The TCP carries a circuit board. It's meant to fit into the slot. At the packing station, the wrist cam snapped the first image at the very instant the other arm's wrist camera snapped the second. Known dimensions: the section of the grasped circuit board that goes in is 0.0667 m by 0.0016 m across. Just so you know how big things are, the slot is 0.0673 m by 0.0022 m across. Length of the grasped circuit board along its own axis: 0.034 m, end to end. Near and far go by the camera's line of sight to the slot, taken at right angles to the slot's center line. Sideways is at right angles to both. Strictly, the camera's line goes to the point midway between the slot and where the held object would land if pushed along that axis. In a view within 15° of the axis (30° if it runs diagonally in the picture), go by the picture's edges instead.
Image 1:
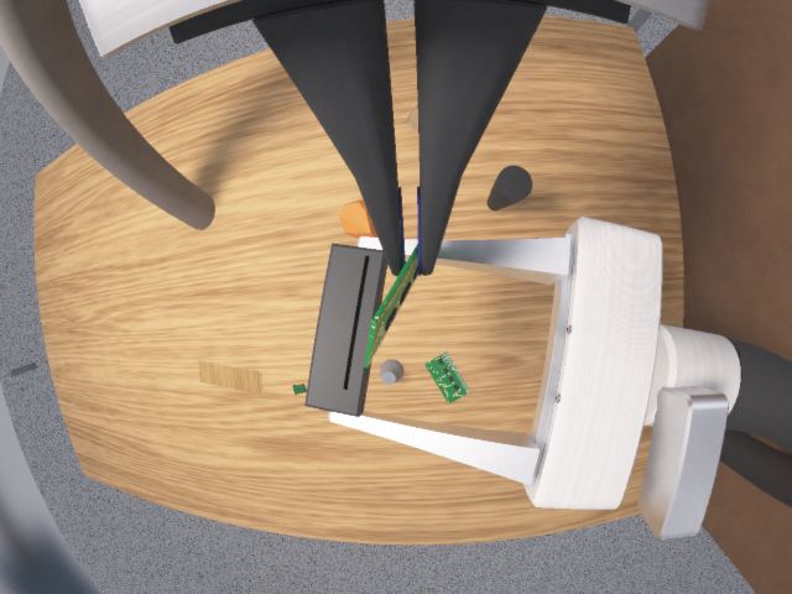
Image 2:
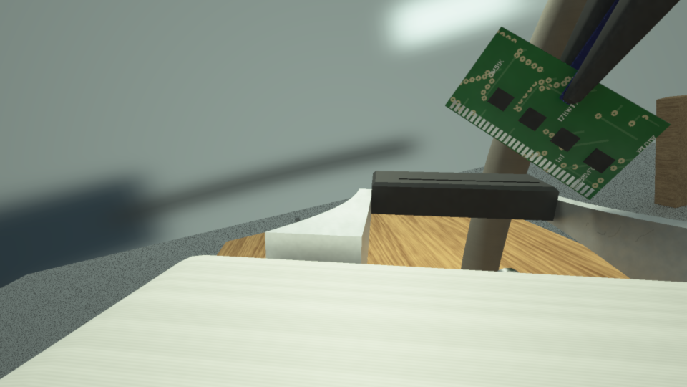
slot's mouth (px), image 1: [356, 322]
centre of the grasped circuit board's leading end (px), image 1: [400, 305]
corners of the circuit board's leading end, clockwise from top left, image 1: [424, 256], [427, 258], [368, 366], [365, 364]
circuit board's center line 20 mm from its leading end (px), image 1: [408, 276]
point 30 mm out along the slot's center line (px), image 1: [343, 320]
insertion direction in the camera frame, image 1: [0.07, 0.08, 0.99]
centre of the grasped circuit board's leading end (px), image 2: [513, 150]
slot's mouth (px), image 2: [467, 180]
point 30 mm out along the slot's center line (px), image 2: [475, 118]
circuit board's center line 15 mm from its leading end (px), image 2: [541, 118]
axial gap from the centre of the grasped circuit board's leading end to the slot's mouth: 18.2 mm
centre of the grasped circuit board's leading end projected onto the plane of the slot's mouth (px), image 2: [506, 193]
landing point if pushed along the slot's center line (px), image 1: [401, 308]
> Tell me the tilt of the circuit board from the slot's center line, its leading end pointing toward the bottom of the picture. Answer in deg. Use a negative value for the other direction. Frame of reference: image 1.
29
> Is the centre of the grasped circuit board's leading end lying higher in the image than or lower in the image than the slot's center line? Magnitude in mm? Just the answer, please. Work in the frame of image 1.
7.0 mm higher
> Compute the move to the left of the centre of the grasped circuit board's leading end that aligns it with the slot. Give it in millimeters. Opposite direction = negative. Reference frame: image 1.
22.3
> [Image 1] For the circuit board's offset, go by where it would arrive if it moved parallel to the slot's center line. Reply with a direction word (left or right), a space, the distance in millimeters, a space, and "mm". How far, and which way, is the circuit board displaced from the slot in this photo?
right 22.3 mm
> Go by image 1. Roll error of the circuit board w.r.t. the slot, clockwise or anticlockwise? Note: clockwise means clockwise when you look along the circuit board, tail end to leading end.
clockwise
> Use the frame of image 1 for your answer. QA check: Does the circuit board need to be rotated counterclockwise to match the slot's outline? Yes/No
Yes
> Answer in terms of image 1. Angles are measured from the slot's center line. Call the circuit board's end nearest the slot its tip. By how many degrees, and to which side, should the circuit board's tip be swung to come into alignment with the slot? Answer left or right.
11 degrees, right
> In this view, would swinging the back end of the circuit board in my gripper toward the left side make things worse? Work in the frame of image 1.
No
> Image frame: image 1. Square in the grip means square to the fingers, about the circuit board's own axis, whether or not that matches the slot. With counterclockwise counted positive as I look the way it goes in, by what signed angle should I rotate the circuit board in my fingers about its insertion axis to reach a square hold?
24°
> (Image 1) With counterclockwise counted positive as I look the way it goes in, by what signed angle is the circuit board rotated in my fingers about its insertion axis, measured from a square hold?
-24°
